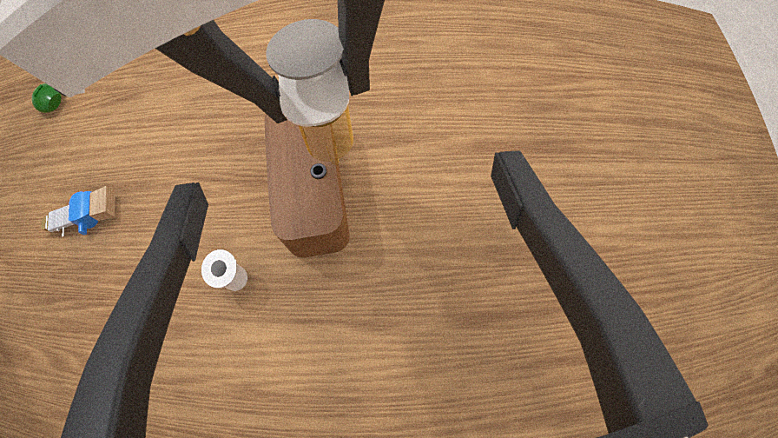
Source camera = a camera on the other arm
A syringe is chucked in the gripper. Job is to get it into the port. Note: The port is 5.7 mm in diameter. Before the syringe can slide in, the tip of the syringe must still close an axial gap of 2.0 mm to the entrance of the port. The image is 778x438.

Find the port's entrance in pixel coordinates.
(318, 170)
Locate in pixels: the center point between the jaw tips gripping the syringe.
(320, 97)
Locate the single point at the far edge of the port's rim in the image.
(316, 165)
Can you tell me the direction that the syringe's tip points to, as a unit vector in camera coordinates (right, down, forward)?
[0.01, 0.33, 0.94]
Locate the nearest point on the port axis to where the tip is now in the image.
(317, 168)
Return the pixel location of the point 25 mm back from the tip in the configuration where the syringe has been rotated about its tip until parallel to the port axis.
(329, 138)
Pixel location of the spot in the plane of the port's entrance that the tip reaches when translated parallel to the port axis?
(335, 163)
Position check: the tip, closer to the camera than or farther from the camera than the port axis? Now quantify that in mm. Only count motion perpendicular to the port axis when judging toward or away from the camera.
0 mm
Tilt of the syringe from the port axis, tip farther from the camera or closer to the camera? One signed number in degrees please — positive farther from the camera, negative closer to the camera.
0.0
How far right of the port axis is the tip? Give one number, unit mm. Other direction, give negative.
10
